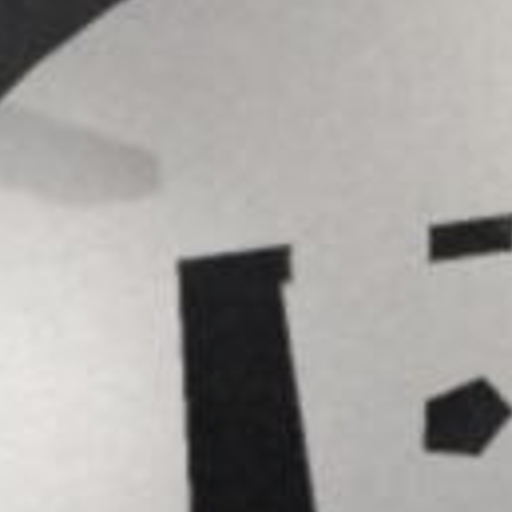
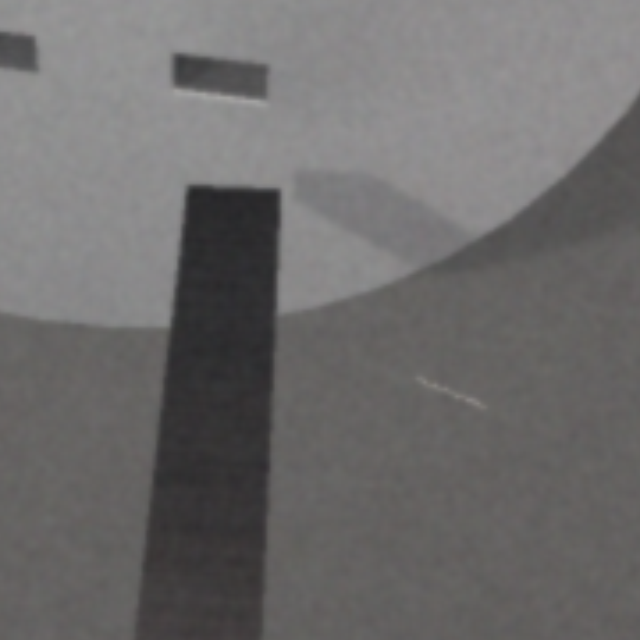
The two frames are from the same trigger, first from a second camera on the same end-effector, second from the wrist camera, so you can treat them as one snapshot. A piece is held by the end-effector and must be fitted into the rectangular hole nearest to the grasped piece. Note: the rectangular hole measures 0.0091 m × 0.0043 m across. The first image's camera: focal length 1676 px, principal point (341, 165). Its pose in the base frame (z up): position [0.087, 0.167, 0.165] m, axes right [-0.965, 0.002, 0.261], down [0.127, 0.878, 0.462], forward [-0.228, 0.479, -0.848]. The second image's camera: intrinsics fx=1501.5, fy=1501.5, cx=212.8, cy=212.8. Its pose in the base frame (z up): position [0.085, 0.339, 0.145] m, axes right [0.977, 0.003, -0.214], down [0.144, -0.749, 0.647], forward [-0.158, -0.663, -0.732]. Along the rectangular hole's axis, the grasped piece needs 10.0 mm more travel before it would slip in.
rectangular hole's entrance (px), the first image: (245, 270)
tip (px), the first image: (227, 272)
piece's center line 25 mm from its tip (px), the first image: (244, 446)
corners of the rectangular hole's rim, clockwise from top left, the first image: (197, 258), (290, 245), (291, 282), (199, 296)
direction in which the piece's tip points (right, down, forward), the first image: [-0.11, -0.47, 0.88]
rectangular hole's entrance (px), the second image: (220, 79)
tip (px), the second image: (234, 201)
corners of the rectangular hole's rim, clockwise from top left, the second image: (173, 54), (267, 67), (266, 103), (174, 90)
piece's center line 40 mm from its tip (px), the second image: (205, 556)
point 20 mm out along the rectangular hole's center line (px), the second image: (171, 213)
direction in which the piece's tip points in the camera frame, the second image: [0.06, -0.67, 0.74]
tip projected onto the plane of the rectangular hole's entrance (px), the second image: (254, 136)
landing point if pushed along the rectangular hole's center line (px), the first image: (206, 218)
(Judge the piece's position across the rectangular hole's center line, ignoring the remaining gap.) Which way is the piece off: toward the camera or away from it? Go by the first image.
Toward the camera, 7.2 mm.
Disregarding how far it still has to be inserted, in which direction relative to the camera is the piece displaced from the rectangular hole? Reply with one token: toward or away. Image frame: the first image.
toward
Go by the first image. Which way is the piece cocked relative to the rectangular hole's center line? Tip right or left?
right
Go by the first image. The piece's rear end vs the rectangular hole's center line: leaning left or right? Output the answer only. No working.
left
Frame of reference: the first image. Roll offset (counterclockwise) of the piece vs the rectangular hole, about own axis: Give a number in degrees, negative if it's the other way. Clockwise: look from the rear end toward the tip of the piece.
0
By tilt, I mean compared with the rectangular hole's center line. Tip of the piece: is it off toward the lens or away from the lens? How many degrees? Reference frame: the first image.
Away from the lens, 3°
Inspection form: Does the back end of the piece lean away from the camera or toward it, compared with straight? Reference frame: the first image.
The back end leans 3° toward the camera.
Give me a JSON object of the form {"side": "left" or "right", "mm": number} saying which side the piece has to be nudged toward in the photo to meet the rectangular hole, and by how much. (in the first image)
{"side": "right", "mm": 1.5}
